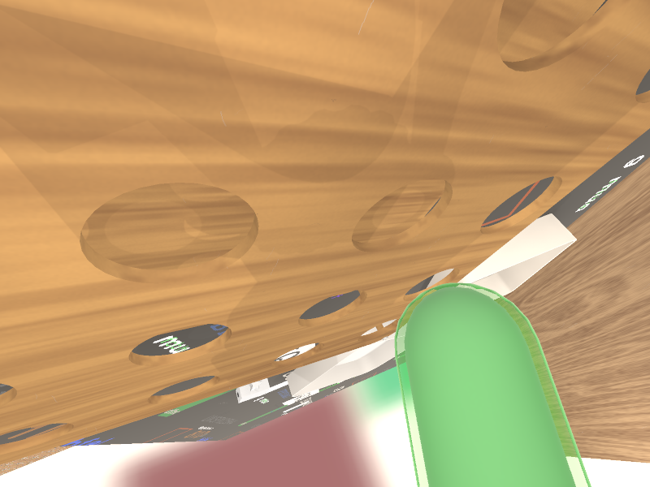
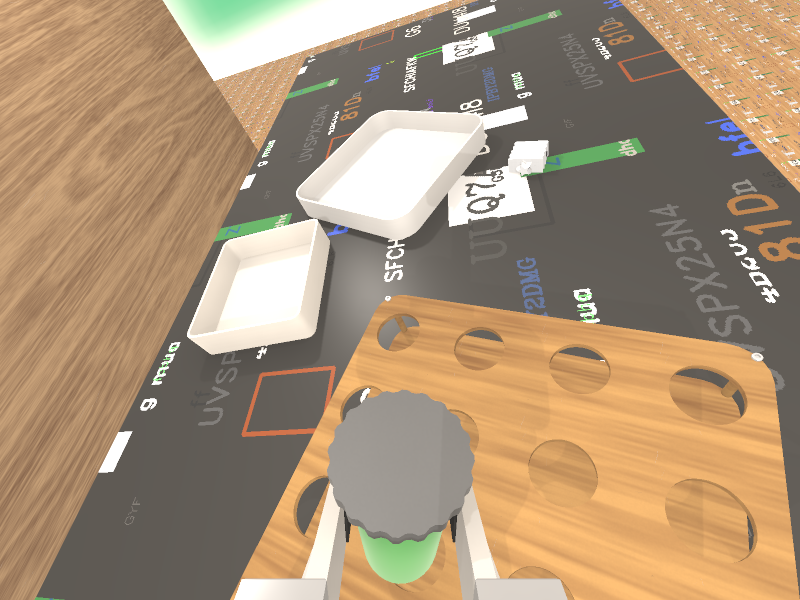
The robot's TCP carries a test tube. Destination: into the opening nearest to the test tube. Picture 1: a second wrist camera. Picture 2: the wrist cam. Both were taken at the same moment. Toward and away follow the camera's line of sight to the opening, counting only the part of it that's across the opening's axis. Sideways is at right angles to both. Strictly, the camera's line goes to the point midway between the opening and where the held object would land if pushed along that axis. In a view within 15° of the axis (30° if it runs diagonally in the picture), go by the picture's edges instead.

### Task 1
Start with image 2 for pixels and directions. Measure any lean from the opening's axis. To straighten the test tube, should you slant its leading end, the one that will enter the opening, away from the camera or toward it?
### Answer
toward

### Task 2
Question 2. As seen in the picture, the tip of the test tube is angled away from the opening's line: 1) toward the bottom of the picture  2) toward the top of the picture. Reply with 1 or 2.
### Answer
1

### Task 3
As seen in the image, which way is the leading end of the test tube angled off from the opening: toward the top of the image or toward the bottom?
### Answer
bottom
